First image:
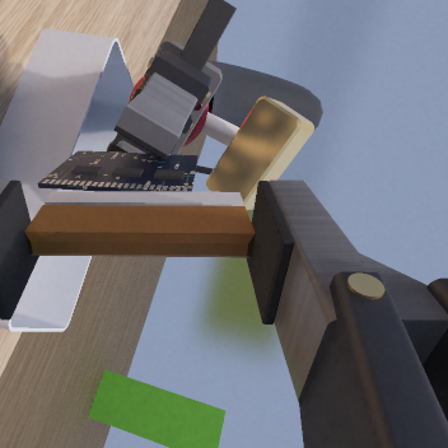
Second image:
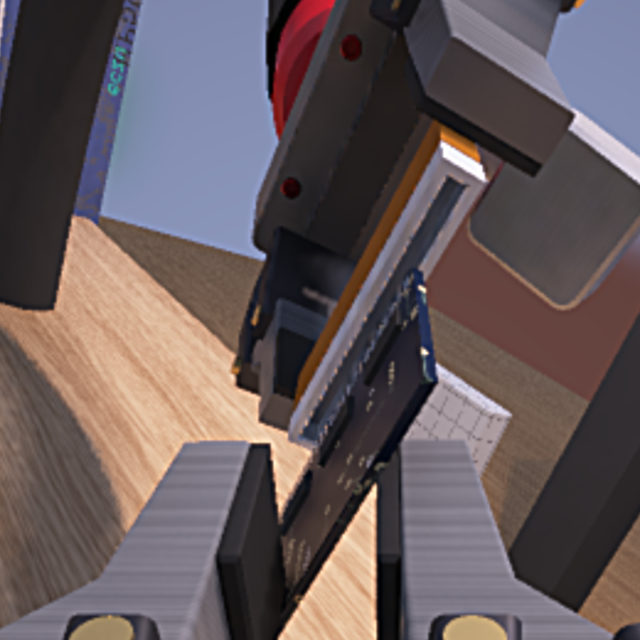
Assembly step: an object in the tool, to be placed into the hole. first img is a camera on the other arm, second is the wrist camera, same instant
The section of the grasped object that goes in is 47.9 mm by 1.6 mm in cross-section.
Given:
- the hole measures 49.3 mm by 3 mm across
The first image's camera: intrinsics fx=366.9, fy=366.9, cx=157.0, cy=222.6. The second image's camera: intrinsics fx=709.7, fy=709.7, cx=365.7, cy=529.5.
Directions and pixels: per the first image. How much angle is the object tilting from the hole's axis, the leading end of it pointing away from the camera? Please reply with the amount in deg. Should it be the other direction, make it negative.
-1
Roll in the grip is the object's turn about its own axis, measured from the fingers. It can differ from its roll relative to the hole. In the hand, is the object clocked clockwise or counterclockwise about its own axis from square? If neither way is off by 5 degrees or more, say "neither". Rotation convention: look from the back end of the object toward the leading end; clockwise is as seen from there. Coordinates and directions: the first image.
clockwise
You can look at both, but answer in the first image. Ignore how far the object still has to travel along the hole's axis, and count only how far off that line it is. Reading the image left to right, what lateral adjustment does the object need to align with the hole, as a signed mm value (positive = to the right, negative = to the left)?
+10.2 mm
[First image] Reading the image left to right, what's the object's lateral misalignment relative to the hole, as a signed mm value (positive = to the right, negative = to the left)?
-10.2 mm
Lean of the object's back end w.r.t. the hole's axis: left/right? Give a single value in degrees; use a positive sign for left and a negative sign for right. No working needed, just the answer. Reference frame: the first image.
-7
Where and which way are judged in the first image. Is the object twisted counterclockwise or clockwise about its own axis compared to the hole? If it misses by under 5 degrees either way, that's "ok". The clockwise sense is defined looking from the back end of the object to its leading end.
ok
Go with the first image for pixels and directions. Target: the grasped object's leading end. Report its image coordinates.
[112, 190]
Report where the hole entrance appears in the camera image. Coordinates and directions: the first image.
[145, 202]
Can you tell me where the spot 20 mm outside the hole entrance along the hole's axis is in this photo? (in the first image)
[149, 175]
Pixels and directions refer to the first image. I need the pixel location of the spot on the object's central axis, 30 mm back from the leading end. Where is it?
[132, 160]
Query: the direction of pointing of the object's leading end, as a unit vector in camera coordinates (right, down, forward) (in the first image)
[-0.15, 0.45, -0.88]
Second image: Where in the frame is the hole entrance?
[372, 329]
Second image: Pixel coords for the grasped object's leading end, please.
[342, 405]
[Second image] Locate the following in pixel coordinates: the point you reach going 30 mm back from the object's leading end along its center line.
[331, 512]
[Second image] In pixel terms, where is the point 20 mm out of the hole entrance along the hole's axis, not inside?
[368, 398]
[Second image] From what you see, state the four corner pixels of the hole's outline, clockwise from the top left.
[447, 176], [466, 187], [315, 444], [300, 437]
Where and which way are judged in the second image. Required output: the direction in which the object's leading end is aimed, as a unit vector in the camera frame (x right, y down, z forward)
[0.02, -0.59, 0.81]
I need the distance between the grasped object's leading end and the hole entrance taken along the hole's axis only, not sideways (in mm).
7.2 mm
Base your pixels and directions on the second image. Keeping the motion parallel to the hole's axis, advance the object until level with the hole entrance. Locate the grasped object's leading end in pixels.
[345, 381]
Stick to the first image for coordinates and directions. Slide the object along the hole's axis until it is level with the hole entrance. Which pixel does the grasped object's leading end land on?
[108, 200]
